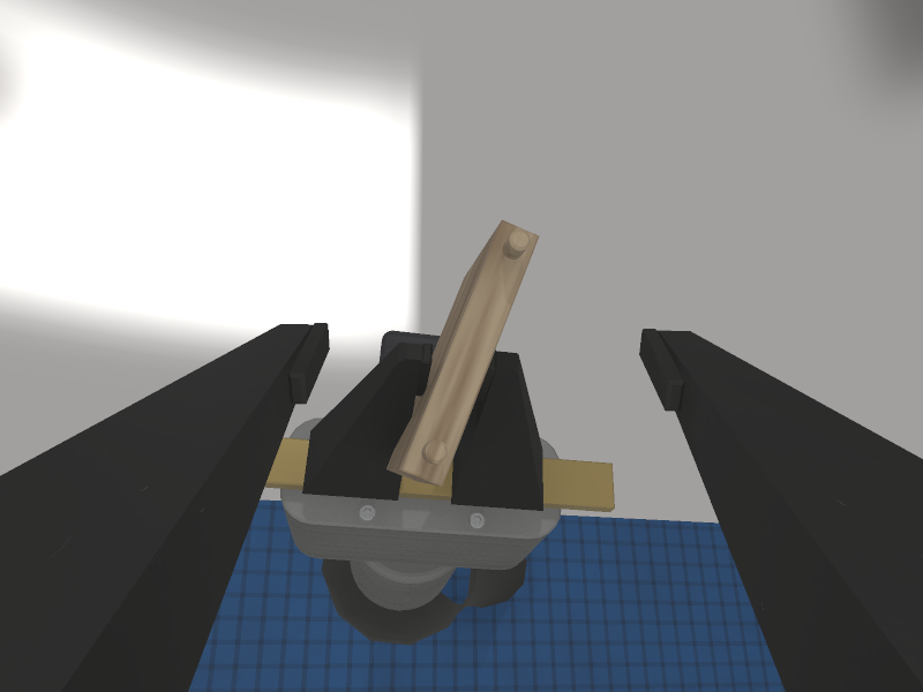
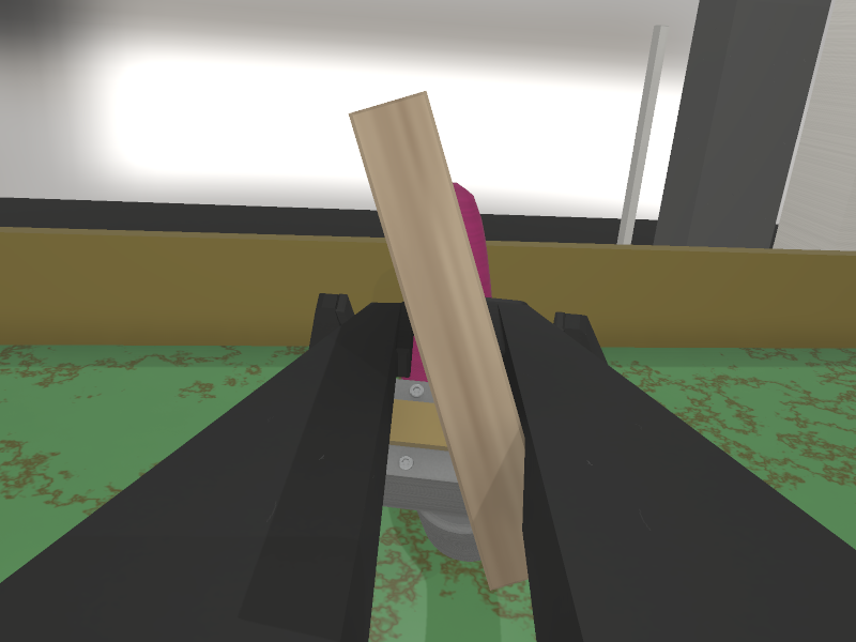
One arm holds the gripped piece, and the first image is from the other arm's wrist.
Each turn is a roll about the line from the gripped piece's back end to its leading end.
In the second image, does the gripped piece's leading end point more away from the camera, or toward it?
Away

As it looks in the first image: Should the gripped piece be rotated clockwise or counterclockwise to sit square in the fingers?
Counterclockwise

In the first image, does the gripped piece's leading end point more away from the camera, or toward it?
Toward

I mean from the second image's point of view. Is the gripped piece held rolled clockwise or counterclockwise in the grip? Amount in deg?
17 deg counterclockwise

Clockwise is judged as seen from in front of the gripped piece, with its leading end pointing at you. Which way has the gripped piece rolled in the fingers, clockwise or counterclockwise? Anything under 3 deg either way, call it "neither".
Clockwise

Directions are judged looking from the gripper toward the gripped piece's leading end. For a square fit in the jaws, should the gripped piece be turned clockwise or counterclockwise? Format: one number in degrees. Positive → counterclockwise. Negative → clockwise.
-17
